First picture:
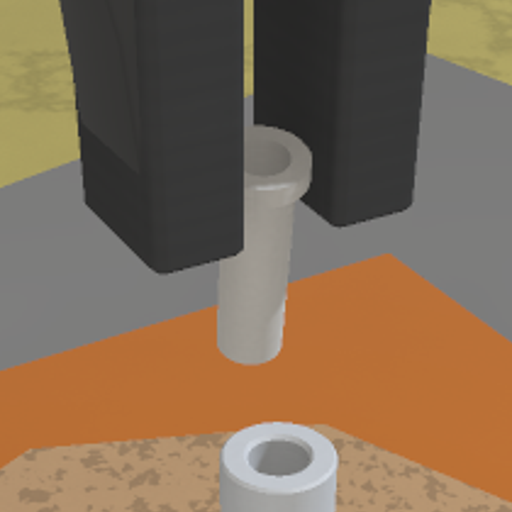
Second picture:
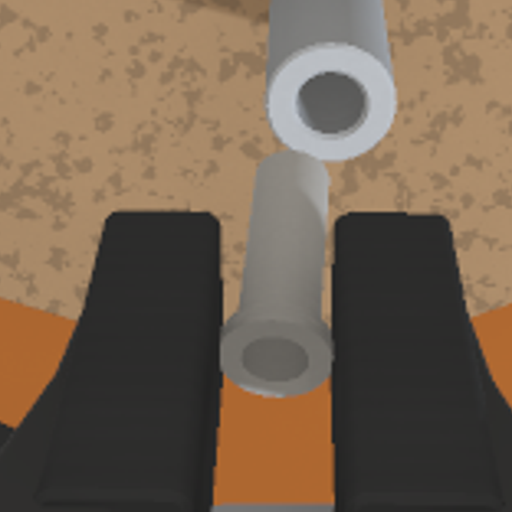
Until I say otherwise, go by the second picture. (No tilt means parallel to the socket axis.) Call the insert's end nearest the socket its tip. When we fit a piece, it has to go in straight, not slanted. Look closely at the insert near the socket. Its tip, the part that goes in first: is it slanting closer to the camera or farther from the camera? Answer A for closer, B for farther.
A

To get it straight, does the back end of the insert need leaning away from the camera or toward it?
Toward the camera

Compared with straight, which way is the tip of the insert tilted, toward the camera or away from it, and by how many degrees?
Toward the camera, 12°

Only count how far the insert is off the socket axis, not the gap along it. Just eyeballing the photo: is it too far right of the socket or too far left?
It's too far left.

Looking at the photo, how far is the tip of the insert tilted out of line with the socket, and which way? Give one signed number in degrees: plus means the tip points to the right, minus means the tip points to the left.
3°
